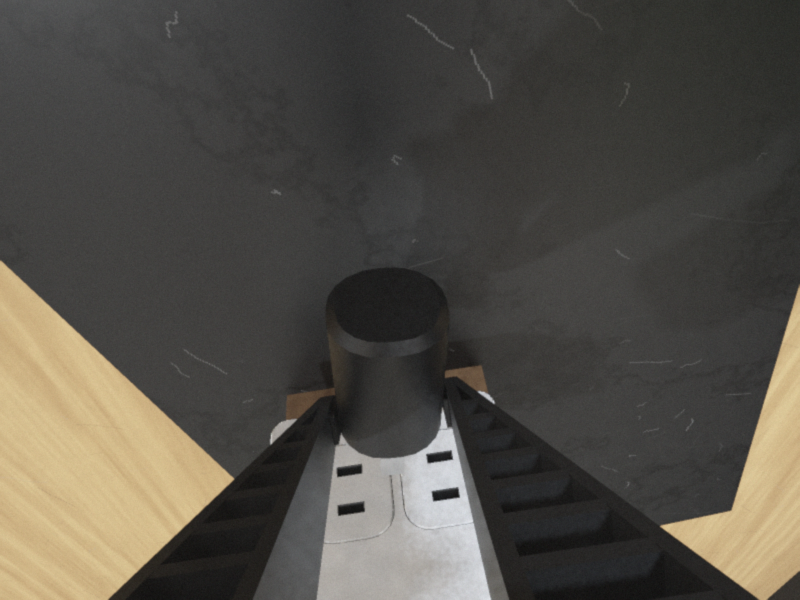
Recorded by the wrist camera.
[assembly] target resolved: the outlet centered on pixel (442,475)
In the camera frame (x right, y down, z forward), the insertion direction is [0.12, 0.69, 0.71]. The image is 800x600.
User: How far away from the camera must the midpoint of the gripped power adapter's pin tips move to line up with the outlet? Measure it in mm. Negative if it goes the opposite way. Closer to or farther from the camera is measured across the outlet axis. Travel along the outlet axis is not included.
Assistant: 2
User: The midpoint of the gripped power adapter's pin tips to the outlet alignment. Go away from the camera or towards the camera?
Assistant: away
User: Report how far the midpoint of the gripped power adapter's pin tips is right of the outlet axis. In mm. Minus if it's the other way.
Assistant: -14
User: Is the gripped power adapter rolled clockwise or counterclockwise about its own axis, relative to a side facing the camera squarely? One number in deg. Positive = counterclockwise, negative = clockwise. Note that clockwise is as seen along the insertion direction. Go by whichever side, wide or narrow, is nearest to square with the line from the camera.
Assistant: 3.8
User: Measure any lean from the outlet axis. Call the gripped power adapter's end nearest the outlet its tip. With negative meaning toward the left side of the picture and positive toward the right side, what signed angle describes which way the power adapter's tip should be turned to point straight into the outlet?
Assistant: +7.0°
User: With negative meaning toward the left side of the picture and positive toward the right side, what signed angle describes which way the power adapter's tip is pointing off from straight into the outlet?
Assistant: -7.0°
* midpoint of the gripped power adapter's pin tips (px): [390, 452]
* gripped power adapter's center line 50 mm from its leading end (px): [387, 331]
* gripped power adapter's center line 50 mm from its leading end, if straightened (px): [360, 336]
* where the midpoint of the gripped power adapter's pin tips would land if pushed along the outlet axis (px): [400, 490]
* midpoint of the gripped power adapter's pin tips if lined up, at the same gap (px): [437, 436]
